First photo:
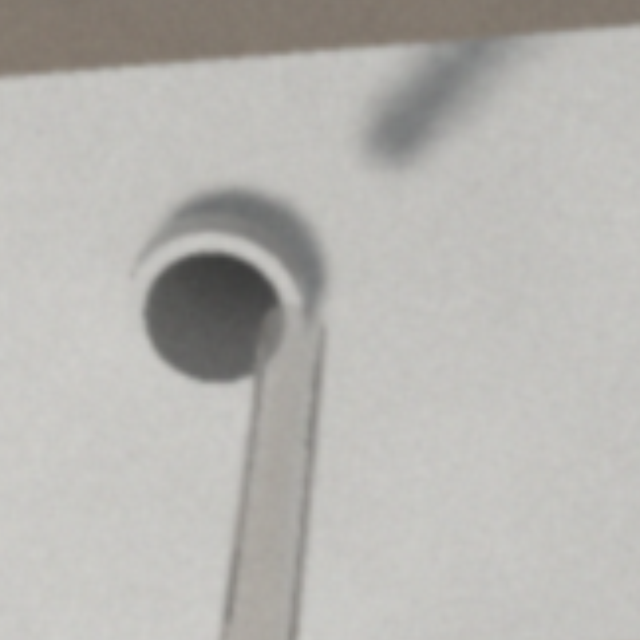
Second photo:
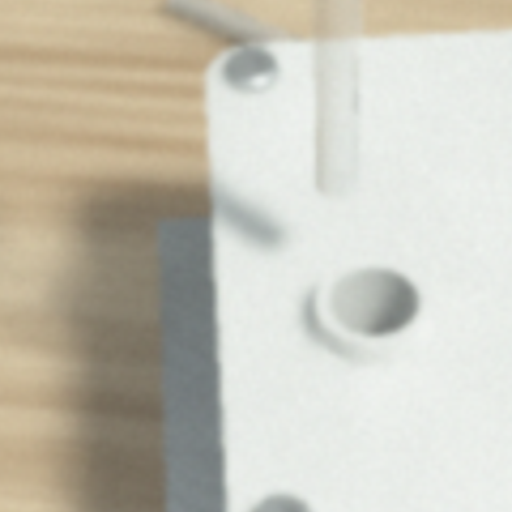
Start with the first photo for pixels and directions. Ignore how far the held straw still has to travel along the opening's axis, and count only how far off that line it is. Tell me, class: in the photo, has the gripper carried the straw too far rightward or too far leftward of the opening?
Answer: It has carried it too far rightward.
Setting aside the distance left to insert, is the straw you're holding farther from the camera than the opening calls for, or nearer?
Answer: Nearer
